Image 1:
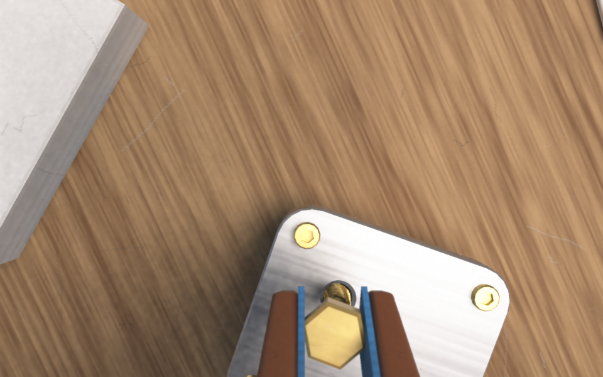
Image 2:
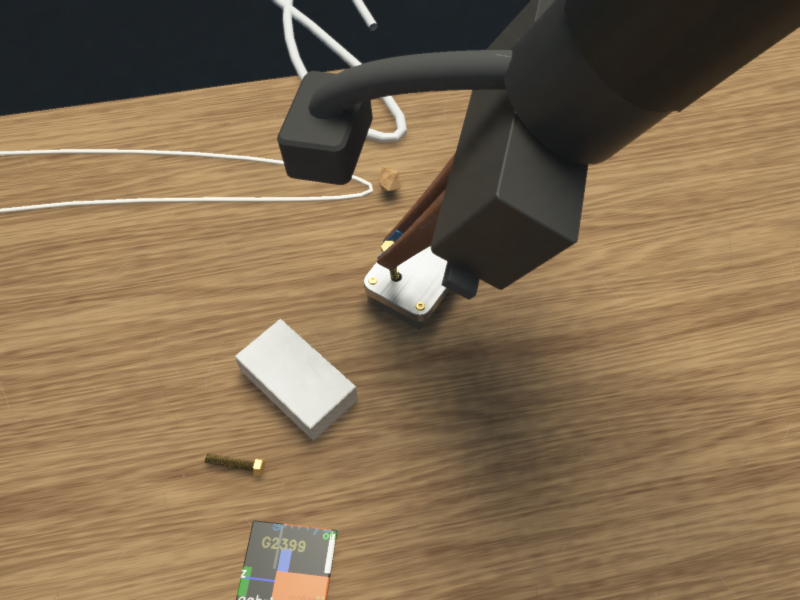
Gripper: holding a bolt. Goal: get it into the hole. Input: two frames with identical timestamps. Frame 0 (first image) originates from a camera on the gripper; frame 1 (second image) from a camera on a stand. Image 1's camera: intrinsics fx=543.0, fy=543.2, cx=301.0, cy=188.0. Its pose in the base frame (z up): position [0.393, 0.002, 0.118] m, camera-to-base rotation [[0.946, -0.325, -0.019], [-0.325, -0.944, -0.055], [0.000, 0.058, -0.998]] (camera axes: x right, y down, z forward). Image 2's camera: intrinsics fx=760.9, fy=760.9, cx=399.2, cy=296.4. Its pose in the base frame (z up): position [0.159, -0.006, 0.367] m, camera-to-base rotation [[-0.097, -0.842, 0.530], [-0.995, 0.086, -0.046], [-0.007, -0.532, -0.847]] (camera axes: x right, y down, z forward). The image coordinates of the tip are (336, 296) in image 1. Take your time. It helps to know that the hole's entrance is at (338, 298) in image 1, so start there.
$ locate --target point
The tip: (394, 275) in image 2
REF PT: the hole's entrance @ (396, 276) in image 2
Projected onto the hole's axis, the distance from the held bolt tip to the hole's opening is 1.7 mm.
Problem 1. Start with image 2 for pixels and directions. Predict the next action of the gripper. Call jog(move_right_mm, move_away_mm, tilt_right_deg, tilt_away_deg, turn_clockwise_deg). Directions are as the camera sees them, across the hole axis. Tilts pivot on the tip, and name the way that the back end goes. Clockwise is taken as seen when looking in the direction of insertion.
jog(0.8, 0.2, 6, 3, 0)
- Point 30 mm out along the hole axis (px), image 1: (353, 357)
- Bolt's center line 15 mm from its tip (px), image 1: (335, 313)
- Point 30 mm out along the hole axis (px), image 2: (395, 244)
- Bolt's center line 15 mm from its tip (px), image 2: (391, 261)
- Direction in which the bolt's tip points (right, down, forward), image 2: [0.10, 0.48, 0.87]
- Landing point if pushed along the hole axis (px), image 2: (394, 277)
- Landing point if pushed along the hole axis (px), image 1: (336, 294)
